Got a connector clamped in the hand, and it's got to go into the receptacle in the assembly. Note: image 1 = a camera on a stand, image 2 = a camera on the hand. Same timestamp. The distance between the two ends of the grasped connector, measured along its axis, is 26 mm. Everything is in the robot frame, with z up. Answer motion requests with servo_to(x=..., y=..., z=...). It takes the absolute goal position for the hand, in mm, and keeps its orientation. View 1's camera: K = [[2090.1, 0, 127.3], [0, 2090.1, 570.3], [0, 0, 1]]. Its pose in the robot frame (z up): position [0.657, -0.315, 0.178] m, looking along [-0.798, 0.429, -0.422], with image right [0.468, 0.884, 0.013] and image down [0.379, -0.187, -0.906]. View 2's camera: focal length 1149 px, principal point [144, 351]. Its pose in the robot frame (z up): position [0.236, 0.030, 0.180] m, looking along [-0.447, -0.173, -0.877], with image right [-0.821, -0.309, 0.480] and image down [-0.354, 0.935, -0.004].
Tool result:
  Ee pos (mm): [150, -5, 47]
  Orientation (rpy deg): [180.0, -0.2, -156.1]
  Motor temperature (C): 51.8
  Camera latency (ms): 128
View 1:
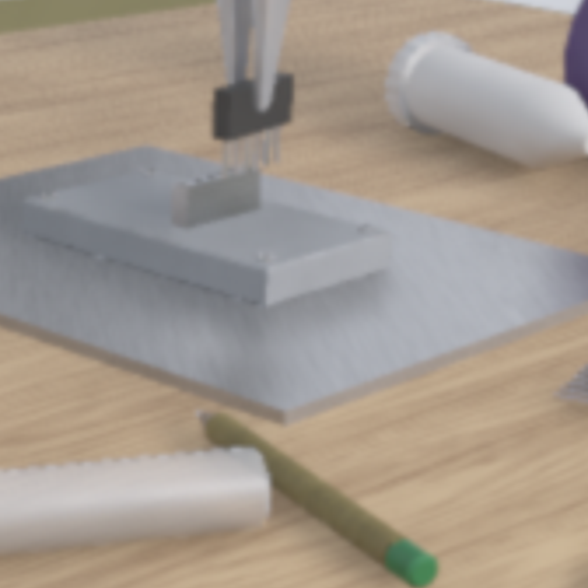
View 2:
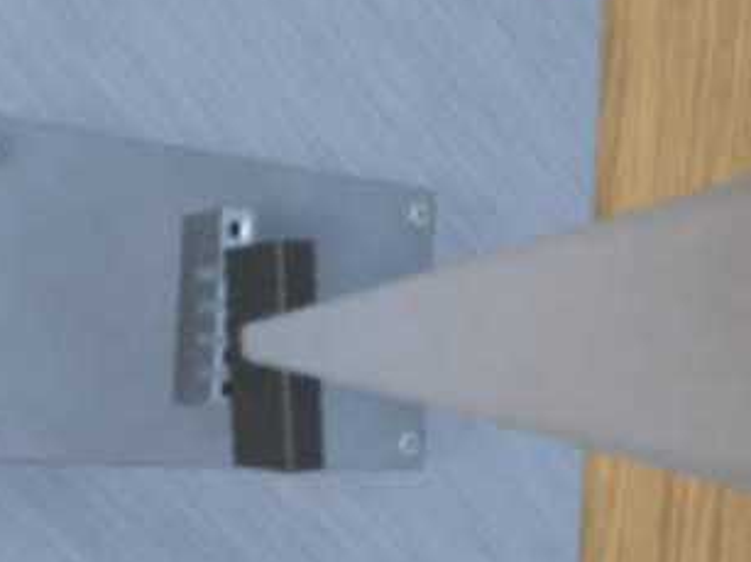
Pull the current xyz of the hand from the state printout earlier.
[150, -5, 47]
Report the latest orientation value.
[180.0, -0.2, -156.1]
